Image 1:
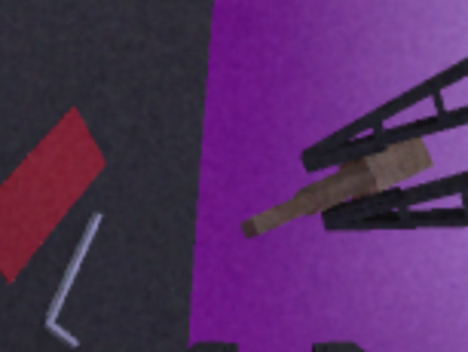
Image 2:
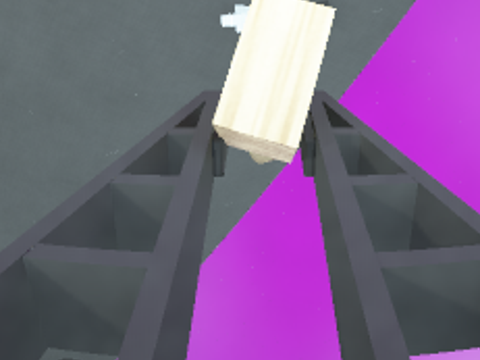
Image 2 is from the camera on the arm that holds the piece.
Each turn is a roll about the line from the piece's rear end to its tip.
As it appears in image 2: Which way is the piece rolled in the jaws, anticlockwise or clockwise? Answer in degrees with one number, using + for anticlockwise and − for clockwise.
-16

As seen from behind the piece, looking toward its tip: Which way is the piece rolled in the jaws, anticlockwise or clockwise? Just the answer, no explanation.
Clockwise

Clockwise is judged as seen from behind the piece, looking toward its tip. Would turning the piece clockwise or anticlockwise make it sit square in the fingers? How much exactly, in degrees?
16° anticlockwise
